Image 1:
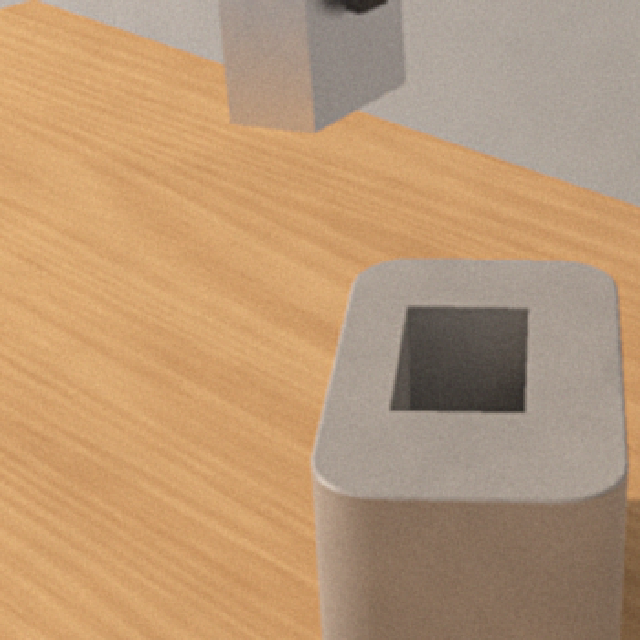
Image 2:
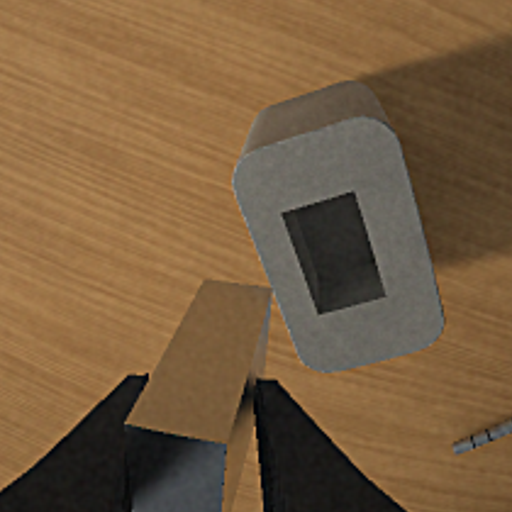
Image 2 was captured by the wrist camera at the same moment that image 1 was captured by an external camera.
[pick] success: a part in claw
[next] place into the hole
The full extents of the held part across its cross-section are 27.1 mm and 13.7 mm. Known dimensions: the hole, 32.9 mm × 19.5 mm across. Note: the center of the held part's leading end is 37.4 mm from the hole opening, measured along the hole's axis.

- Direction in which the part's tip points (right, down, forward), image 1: [0.04, 0.89, 0.45]
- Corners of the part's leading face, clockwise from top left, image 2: [204, 278], [272, 287], [262, 394], [200, 385]
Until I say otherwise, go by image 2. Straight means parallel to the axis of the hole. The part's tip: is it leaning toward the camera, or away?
away
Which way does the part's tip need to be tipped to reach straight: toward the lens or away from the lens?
Toward the lens, by 4°.
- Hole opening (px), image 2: [335, 256]
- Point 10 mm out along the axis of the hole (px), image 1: [462, 297]
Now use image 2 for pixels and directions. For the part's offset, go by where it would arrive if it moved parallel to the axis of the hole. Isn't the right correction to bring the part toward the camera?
Yes
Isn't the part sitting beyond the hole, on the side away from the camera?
Yes
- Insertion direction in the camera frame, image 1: [0.01, 0.85, 0.52]
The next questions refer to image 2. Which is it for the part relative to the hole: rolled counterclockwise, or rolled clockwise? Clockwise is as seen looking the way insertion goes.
Clockwise
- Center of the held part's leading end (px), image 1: [320, 103]
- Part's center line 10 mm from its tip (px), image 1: [315, 33]
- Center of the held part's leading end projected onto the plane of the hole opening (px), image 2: [253, 255]
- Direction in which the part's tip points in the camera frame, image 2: [0.22, -0.20, 0.95]
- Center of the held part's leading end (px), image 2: [234, 340]
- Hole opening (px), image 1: [462, 356]
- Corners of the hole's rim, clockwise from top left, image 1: [407, 305], [529, 308], [525, 413], [389, 410]
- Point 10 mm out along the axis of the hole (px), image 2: [337, 276]
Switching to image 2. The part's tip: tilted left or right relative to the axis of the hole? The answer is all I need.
Right
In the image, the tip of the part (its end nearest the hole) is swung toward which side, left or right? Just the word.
right
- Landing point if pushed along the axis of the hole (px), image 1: [332, 332]
